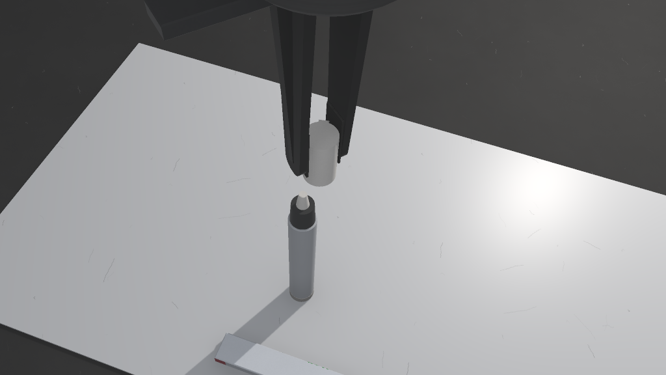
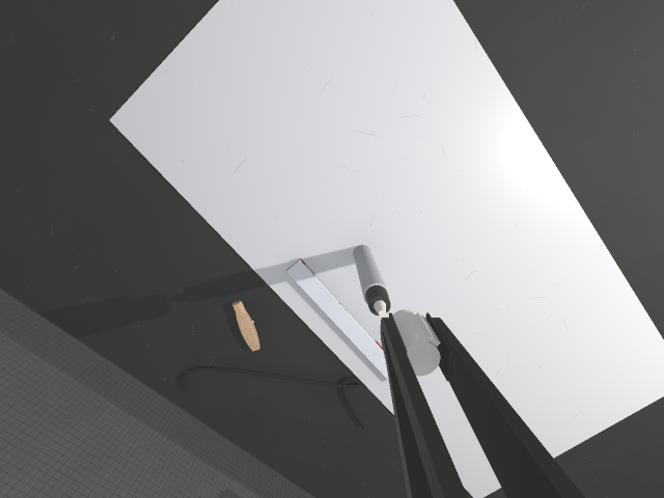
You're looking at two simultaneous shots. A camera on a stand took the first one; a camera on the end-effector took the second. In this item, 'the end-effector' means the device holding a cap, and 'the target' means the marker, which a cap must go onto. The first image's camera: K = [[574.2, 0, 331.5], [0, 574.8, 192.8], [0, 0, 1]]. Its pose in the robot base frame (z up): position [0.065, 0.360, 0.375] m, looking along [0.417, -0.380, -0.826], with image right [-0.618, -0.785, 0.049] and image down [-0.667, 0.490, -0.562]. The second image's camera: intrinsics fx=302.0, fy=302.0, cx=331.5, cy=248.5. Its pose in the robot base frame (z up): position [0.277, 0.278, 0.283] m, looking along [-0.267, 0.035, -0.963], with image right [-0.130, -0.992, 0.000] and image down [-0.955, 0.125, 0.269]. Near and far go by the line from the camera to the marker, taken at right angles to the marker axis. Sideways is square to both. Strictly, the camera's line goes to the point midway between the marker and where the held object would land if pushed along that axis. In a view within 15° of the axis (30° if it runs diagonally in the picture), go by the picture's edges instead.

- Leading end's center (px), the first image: [319, 173]
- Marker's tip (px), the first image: [302, 194]
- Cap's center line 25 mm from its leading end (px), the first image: [320, 141]
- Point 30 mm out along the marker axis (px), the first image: [303, 158]
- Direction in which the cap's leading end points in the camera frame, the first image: [-0.05, 0.56, 0.83]
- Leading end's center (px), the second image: [404, 323]
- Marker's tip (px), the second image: [382, 313]
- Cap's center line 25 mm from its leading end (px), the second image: [417, 353]
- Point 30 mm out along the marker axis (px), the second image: [393, 344]
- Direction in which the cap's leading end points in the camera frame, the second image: [0.00, -0.27, 0.96]
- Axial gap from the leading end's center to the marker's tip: 11.7 mm
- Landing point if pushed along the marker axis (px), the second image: [399, 313]
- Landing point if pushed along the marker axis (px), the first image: [318, 186]
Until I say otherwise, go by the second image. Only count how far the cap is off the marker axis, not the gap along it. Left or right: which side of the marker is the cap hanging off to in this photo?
right
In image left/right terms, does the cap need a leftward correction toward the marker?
Yes
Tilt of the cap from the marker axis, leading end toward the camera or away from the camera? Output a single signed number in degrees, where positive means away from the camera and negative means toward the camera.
0
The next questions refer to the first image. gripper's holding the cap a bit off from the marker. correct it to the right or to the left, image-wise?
to the left
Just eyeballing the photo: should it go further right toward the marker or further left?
It should go further left.
